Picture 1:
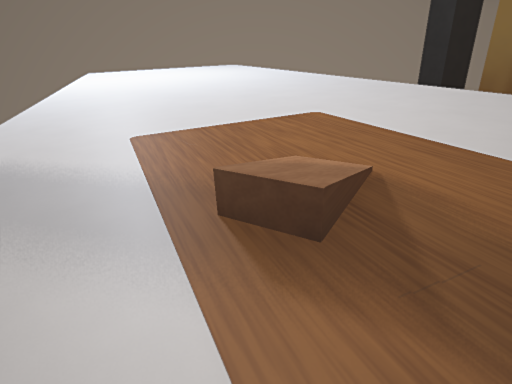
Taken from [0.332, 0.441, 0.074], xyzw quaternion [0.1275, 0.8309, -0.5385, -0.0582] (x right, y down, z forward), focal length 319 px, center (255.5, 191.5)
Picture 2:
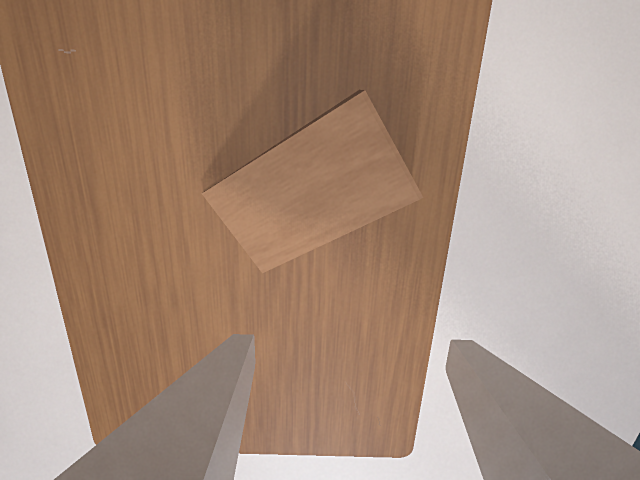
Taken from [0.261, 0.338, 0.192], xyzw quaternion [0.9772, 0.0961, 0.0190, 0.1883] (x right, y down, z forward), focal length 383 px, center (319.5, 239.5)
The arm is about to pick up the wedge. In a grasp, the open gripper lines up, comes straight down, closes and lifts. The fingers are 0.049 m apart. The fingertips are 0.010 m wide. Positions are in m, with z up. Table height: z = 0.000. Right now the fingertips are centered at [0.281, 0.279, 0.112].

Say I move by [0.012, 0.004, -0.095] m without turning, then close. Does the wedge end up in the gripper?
No

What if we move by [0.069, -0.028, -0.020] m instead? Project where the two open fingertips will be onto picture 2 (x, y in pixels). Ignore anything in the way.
[455, 410] and [597, 413]

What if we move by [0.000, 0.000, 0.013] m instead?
[245, 387] and [466, 392]

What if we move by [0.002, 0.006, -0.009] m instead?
[271, 310] and [452, 315]

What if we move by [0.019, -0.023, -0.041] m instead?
[314, 336] and [443, 340]

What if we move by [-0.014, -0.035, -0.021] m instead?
[210, 385] and [356, 389]

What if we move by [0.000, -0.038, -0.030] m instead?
[253, 381] and [388, 384]

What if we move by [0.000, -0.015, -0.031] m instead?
[263, 326] and [406, 330]
